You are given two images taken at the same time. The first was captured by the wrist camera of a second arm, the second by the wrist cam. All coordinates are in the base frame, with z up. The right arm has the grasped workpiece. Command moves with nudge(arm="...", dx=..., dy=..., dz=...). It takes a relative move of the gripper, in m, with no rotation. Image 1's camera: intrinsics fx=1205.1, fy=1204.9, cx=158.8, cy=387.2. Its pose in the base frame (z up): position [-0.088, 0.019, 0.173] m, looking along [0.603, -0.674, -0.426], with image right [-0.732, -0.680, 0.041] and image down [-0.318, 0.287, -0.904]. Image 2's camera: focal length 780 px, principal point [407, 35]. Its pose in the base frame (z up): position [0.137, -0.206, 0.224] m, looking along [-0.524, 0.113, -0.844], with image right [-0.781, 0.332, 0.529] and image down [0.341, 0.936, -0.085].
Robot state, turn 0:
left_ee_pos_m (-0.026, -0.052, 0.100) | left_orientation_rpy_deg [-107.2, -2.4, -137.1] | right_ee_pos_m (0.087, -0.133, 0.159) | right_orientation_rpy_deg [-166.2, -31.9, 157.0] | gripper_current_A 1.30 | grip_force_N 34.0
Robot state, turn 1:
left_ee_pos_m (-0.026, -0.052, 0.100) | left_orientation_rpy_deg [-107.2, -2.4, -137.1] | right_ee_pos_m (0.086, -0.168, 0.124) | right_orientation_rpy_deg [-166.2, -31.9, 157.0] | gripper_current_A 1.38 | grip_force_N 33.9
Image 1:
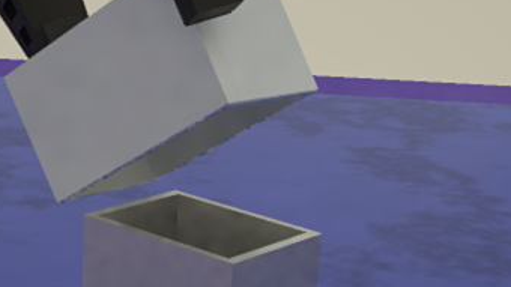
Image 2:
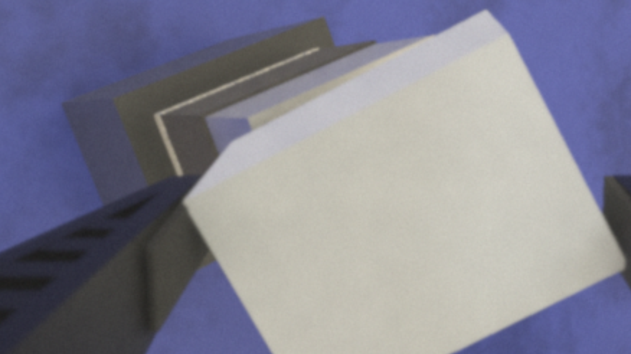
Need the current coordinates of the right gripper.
(0.086, -0.168, 0.124)
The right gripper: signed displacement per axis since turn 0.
(-0.001, -0.035, -0.035)
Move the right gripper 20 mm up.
nudge(arm="right", dx=0.000, dy=0.000, dz=0.020)
